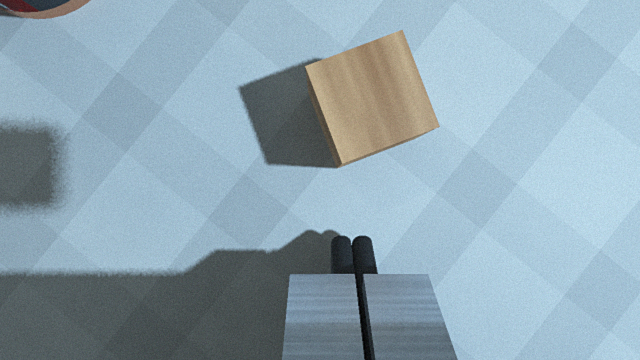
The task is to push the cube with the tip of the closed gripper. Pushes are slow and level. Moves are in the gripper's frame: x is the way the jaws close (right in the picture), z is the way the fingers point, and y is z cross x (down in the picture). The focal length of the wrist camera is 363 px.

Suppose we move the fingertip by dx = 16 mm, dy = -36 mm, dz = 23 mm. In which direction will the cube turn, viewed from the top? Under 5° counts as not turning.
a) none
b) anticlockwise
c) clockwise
b

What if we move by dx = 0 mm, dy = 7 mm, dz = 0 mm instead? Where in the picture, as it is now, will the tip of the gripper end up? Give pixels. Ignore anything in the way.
[349, 274]

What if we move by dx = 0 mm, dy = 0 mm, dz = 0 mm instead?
[350, 259]
